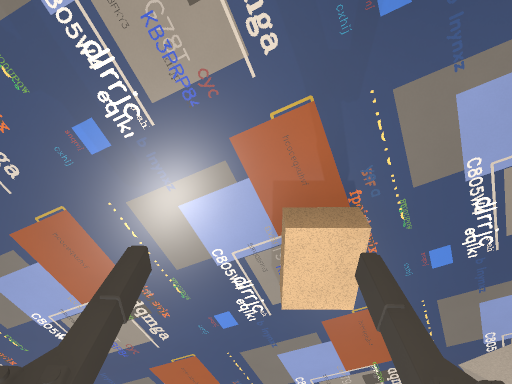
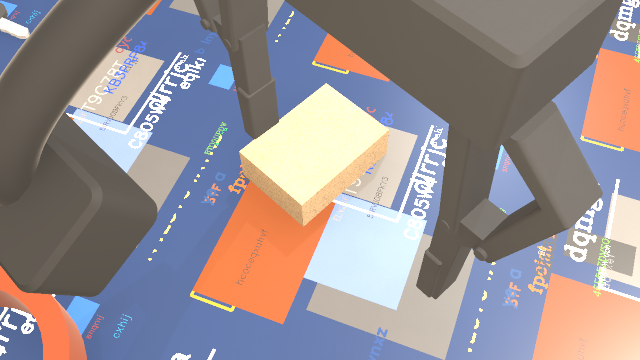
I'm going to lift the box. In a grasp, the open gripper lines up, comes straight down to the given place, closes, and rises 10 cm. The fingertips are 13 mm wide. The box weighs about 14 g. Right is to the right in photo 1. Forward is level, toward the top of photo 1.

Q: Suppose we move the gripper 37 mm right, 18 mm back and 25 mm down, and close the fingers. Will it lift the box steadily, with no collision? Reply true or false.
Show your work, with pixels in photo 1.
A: Open fingertips: (231, 253) and (401, 258)
Their height above the table: 10 mm
Way in: clear.
The fingers overlap it by 11 mm from their tips.
Width at the pads: 44 mm
Once gripped, the pads press on it head-on.
Weight: about 14 g
Center of mass: (319, 260), 2 mm horizontally from the middle of where it's gripped
The pads can hold that.
Answer: true
